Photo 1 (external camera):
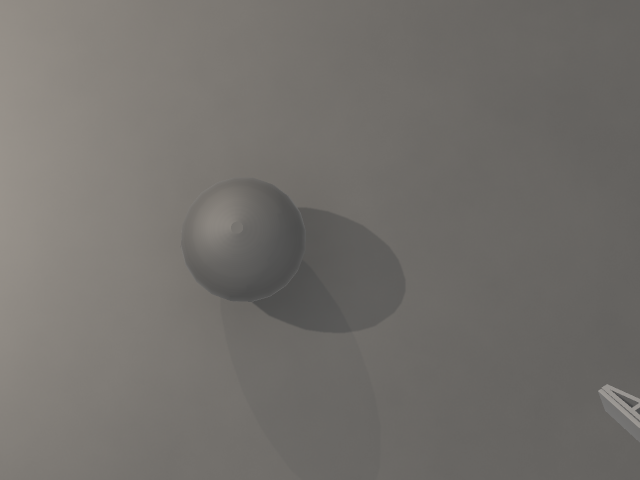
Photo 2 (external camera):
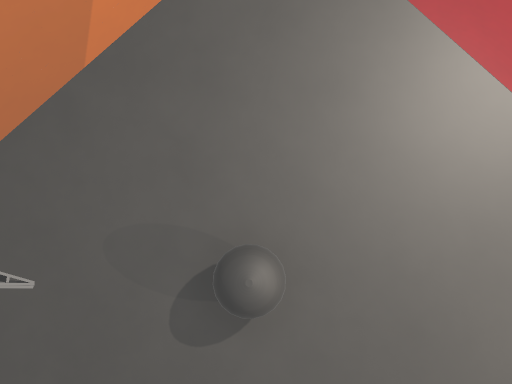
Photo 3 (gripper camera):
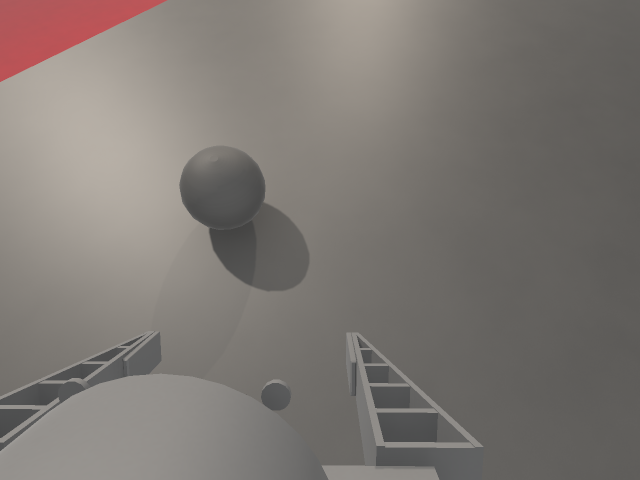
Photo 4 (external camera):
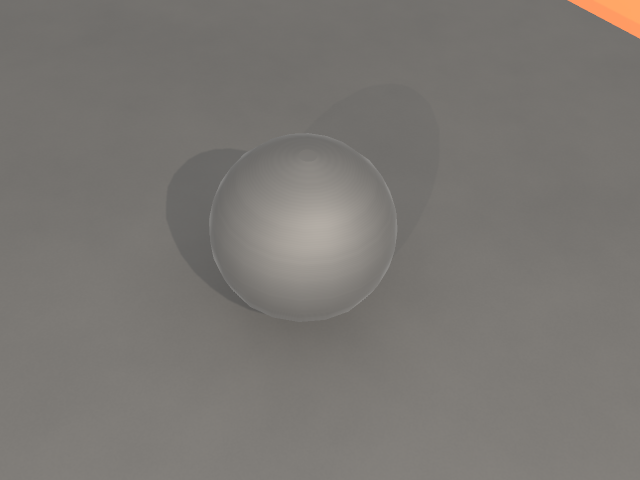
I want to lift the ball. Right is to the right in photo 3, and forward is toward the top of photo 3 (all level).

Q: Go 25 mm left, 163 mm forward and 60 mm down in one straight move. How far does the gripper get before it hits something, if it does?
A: About 137 mm
